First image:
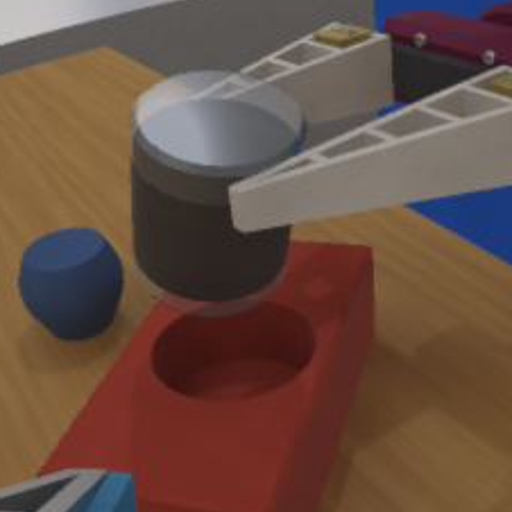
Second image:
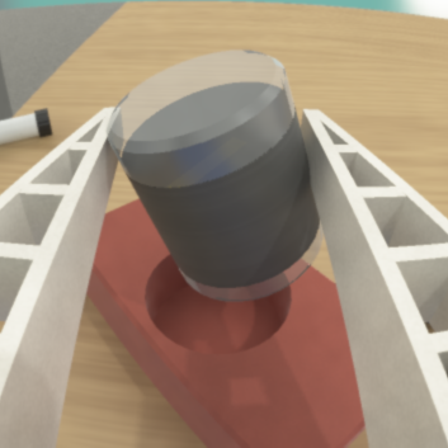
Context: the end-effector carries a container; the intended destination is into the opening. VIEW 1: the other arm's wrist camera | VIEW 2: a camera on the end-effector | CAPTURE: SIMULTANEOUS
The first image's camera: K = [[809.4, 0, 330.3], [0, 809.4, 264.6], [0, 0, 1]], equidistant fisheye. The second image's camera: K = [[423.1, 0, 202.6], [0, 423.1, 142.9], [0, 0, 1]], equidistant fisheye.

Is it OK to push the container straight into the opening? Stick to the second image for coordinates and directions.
No. Swing the container's upper end 18 degrees right, pivoting on its lower end. Shift the container 10.5 mm left. Then guide it straight in.
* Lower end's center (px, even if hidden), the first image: (209, 262)
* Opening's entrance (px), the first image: (232, 346)
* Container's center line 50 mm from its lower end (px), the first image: (217, 141)
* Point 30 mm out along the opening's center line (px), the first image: (221, 270)
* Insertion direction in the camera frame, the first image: [0.06, 0.85, 0.52]
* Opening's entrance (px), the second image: (218, 291)
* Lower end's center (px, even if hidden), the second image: (250, 244)
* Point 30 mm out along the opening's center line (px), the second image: (219, 236)
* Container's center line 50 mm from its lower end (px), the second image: (202, 119)
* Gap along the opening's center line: 27.6 mm
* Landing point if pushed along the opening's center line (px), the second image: (245, 294)
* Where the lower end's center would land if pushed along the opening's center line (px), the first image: (220, 330)

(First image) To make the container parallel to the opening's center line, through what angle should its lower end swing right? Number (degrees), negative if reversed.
8

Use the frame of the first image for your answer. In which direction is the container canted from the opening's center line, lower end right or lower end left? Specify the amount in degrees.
Left, 8 degrees

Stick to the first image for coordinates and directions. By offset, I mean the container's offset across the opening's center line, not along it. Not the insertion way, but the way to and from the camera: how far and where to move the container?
10.0 mm closer to the camera

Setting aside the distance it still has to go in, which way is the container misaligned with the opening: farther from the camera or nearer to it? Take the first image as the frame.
Farther

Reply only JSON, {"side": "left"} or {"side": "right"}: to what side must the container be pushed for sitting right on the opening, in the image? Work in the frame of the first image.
{"side": "right"}

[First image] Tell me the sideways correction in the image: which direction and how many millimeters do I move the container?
Right, 3.4 mm
